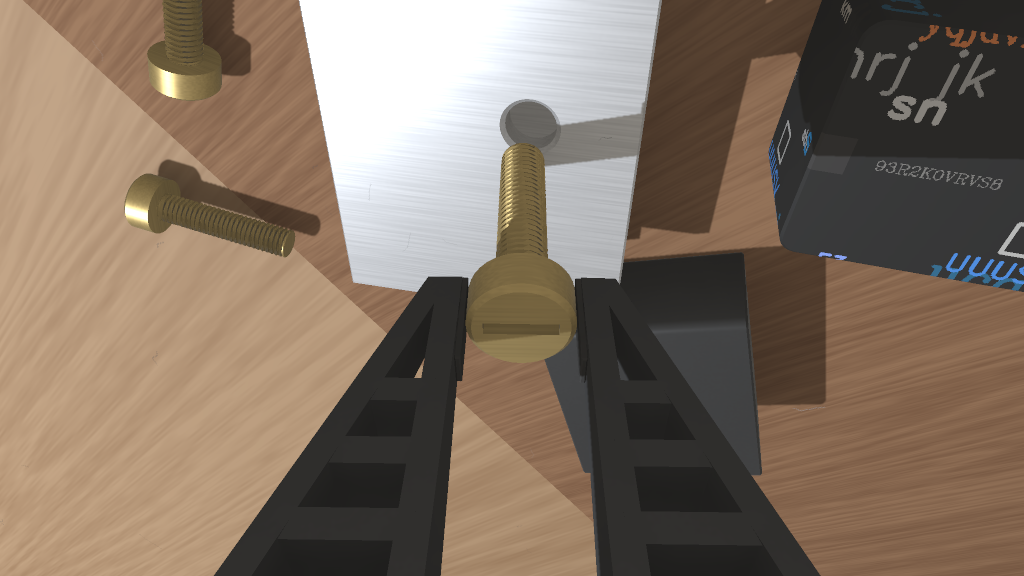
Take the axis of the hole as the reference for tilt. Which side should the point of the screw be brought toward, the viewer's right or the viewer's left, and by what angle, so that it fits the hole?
The viewer's right, 10°

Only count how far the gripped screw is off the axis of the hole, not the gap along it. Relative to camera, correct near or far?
Near
